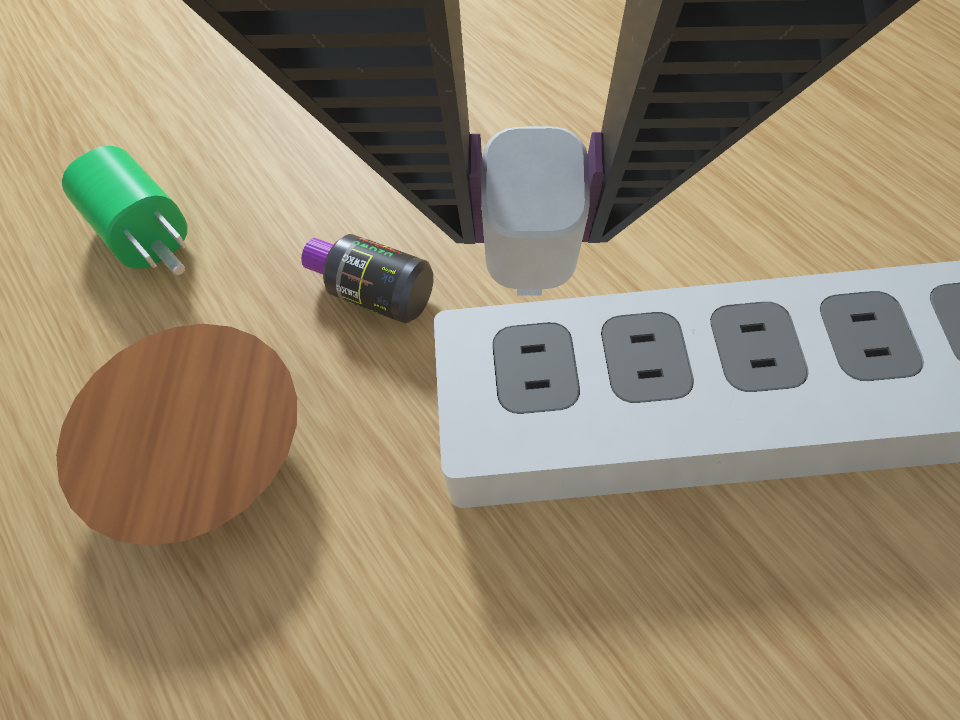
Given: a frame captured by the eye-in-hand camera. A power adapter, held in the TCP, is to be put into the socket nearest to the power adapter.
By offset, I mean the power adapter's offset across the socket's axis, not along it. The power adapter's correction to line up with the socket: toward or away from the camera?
Toward

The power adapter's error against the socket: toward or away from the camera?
Away

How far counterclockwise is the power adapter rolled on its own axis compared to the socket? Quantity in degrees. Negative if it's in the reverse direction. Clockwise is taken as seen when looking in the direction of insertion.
-5

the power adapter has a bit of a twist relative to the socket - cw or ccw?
cw

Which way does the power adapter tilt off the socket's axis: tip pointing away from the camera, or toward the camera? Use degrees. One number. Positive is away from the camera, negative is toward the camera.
15

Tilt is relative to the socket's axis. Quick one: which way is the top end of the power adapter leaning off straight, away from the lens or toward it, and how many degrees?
Toward the lens, 15°

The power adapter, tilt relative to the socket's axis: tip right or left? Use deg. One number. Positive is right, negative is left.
-2
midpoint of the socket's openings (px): [535, 366]
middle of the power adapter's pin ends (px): [528, 270]
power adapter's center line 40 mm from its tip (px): [533, 198]
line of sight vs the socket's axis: 29 degrees
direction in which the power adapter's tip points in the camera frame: [0.04, 0.25, 0.97]
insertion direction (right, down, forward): [0.06, 0.50, 0.87]
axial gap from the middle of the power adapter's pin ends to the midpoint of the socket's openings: 45.4 mm
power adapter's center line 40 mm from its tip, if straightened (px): [527, 157]
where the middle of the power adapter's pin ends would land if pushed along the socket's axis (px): [529, 357]
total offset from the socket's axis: 3.6 mm
